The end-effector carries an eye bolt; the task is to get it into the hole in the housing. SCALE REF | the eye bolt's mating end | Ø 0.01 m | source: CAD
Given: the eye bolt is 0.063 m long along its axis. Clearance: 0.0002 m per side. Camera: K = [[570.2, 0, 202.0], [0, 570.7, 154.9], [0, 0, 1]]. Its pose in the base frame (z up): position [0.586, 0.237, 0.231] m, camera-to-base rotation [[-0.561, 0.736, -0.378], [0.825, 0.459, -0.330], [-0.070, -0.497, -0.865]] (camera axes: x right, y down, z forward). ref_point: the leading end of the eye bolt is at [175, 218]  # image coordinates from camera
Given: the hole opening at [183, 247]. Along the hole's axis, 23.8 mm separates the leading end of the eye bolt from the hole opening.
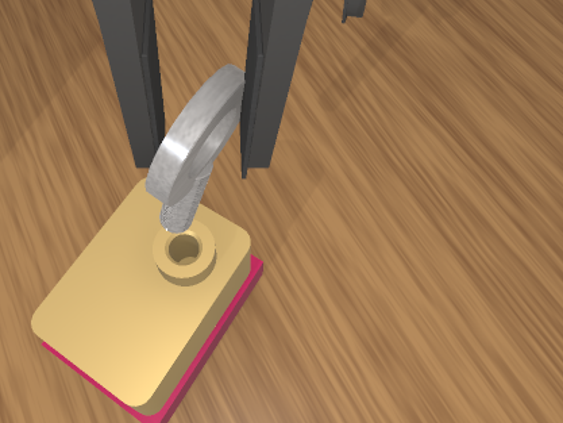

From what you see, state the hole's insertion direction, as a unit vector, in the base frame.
[0.00, 0.00, -1.00]
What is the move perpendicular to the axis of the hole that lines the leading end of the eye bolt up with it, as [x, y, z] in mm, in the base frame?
[0.0, 0.0, 0.0]
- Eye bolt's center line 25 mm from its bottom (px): [188, 178]
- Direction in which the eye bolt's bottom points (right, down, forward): [-0.17, 0.51, 0.84]
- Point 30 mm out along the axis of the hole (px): [173, 210]
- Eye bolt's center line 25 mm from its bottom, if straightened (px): [165, 180]
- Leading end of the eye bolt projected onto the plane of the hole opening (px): [183, 247]
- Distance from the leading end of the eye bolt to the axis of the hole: 0 mm
